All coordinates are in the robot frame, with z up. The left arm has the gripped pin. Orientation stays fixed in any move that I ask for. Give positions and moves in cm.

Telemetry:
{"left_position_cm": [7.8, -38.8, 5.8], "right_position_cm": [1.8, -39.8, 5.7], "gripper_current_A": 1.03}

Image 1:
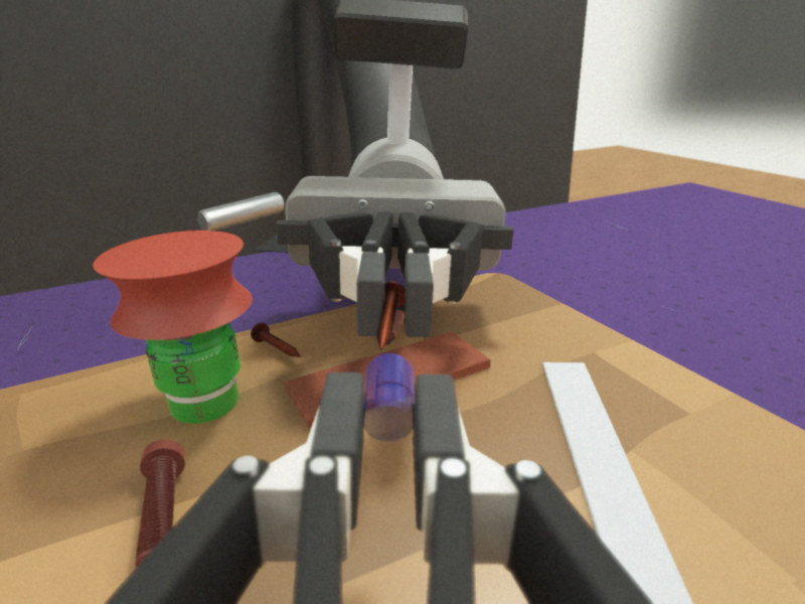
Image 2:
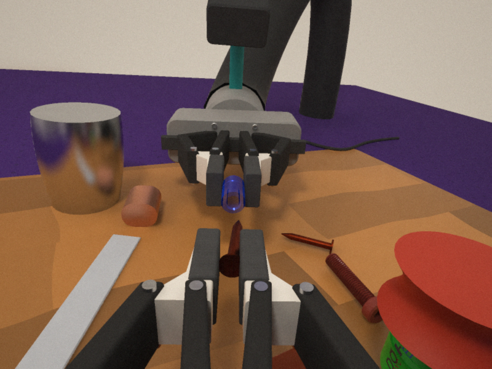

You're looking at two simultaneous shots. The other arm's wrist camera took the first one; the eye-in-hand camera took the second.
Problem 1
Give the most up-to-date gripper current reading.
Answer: 1.03 A

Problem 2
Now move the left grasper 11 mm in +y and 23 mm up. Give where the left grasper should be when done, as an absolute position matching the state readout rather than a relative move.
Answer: [7.8, -37.7, 8.1]
